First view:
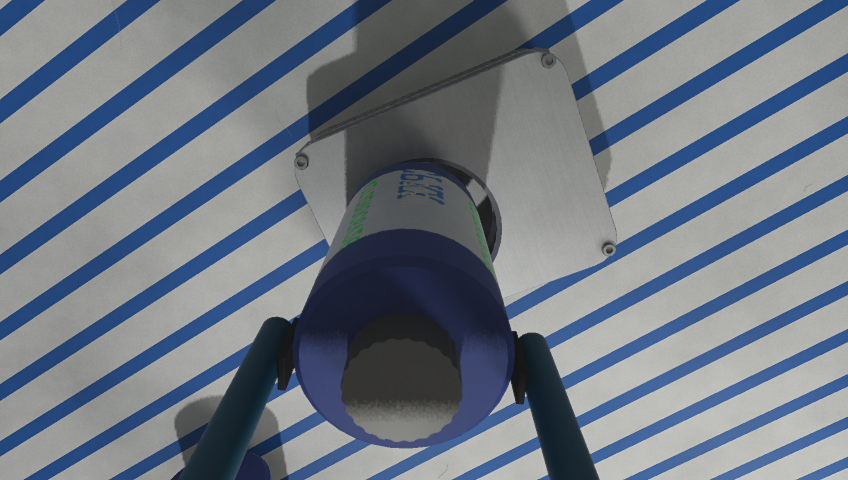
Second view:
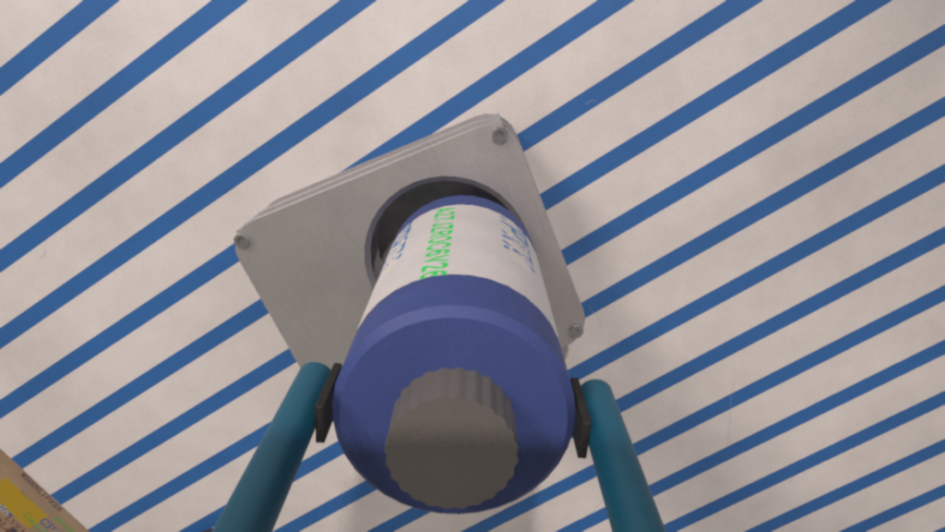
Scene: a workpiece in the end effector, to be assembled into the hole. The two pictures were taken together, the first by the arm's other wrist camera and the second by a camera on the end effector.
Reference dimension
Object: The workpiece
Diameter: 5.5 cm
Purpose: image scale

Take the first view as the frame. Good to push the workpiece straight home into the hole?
Not yet. Shift the workpiece 5.9 mm right and 2.5 mm away from the camera. Then guide it straight in.
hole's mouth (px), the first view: (426, 232)
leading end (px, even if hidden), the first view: (412, 226)
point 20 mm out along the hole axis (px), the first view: (426, 249)
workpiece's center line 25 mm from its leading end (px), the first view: (411, 247)
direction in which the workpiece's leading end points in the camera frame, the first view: [0.00, -0.34, 0.94]
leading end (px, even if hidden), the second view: (463, 265)
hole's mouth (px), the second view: (447, 258)
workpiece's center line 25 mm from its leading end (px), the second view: (461, 290)
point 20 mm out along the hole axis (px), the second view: (445, 277)
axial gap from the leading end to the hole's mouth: 0.2 mm
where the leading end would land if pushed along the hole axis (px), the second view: (463, 265)
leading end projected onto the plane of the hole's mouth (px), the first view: (412, 225)
